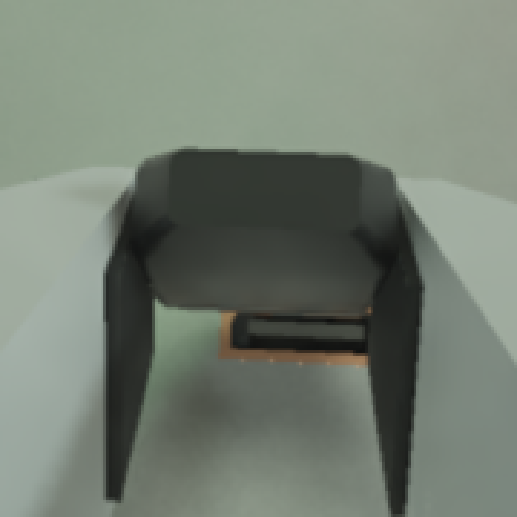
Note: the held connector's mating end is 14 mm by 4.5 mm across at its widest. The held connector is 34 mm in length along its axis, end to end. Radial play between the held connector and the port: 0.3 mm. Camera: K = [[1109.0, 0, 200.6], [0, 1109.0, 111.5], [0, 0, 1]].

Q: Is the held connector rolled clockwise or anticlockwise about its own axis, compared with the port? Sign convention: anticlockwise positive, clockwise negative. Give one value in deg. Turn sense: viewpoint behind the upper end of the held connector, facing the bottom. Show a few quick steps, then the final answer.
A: Across its bottom, its midline runs from x=186, y=286 to x=341, y=293
Matched to the port, that would run from x=186, y=286 to x=341, y=293
So it's rolled about 0°
Answer: 0
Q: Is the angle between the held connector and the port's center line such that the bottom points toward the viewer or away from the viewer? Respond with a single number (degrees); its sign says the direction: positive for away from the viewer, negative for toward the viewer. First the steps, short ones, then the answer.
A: If it were straight, the held connector would be seen about 19° from end-on
It's seen about 10° from end-on
Its upper end leans 19 - 10 = 9° toward the viewer, so its bottom points away from the viewer
Answer: 9
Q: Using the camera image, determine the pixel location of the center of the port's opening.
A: x=305, y=327
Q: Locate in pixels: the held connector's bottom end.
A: x=263, y=289
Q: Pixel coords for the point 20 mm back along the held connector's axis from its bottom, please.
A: x=264, y=240
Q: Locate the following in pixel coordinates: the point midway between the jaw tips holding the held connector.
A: x=263, y=265
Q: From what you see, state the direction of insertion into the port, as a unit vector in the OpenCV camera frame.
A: [0.04, 0.47, 0.88]
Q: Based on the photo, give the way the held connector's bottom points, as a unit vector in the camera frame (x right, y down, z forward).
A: [0.05, 0.33, 0.94]
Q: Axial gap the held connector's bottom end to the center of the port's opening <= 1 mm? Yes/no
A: no
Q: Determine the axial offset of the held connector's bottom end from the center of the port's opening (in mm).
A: 8.9 mm
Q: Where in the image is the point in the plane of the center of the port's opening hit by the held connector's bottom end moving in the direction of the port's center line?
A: x=262, y=320
